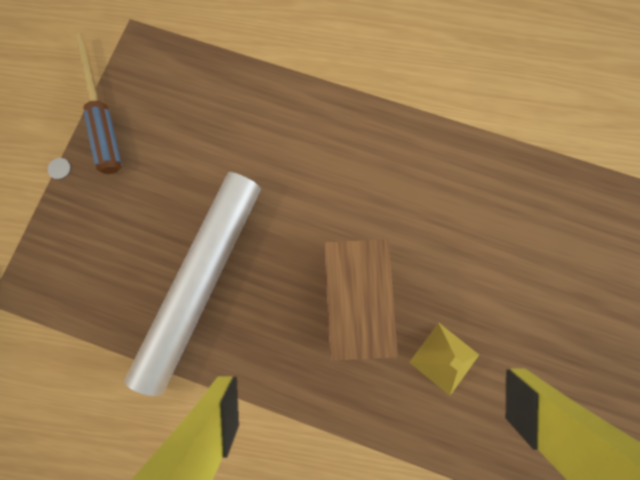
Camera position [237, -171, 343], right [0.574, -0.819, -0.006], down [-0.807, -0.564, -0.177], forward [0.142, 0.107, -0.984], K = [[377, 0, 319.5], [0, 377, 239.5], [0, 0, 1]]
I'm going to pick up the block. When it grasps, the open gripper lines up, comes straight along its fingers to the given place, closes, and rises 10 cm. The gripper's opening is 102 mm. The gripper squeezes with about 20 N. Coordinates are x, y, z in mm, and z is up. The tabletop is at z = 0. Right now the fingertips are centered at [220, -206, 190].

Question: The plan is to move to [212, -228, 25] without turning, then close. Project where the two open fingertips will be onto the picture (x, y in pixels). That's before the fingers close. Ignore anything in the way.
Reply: [298, 376] and [425, 373]

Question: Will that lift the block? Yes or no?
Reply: No

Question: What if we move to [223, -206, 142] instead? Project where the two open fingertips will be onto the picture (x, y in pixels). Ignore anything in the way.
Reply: [262, 373] and [463, 368]

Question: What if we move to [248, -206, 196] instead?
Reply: [279, 341] and [550, 333]

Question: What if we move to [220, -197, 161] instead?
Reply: [236, 373] and [457, 367]

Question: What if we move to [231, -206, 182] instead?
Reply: [258, 372] and [509, 366]
